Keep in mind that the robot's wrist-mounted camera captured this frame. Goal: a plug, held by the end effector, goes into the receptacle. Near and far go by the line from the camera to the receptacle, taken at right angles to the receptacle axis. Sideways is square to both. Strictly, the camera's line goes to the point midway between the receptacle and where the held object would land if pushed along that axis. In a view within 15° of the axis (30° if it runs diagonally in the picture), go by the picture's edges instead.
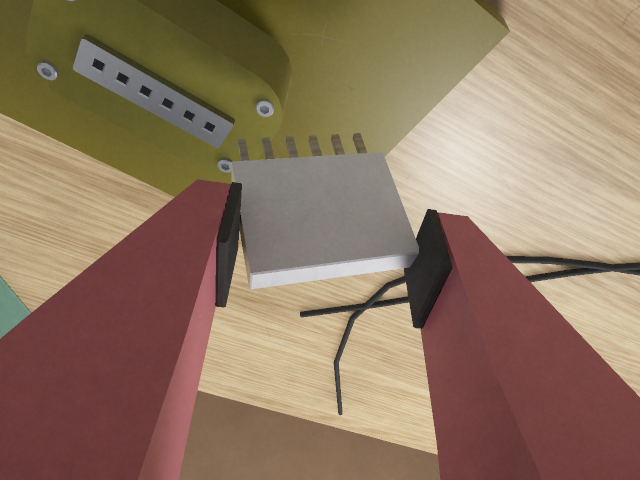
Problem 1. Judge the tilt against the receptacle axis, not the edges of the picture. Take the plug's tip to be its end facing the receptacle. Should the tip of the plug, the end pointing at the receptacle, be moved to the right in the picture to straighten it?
Yes

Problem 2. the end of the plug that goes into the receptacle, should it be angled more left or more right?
right

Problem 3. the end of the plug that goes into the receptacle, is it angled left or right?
left

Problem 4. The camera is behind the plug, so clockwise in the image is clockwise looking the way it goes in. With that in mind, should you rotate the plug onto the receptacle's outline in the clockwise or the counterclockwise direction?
Rotate it in the clockwise direction.

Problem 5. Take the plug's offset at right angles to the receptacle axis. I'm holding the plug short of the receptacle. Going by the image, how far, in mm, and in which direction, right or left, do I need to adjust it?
31.2 mm, left

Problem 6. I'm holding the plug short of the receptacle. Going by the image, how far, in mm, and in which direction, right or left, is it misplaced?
31.2 mm, right

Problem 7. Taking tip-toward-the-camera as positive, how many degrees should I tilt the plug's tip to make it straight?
-5 degrees
